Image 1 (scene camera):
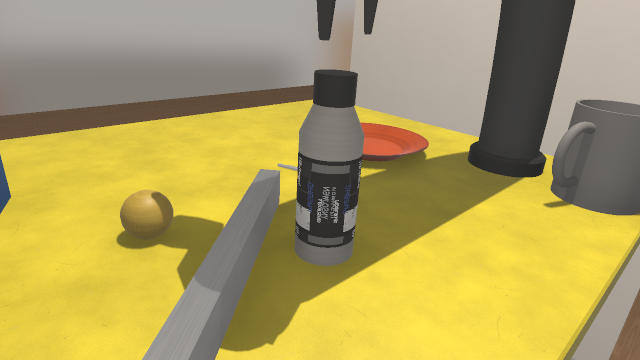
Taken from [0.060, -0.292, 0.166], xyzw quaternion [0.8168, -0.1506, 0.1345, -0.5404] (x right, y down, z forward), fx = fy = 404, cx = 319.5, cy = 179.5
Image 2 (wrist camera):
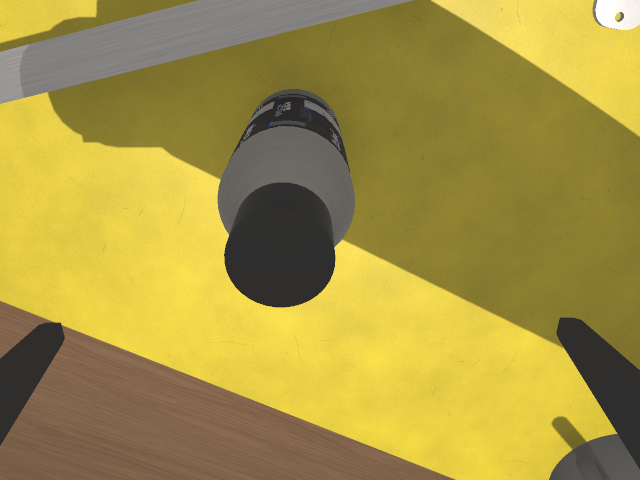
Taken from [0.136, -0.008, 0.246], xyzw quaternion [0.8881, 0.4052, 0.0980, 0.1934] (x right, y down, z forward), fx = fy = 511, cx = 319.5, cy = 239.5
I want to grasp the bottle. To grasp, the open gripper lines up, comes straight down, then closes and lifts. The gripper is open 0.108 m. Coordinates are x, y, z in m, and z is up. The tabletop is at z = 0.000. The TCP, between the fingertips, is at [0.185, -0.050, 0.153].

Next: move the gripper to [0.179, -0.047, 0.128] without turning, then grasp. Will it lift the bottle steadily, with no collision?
Yes.

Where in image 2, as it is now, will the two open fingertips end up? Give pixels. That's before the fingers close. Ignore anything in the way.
[94, 249] and [514, 246]

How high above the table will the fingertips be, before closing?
0.128 m

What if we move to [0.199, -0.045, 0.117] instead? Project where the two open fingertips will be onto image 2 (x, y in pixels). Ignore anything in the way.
[168, 278] and [542, 275]
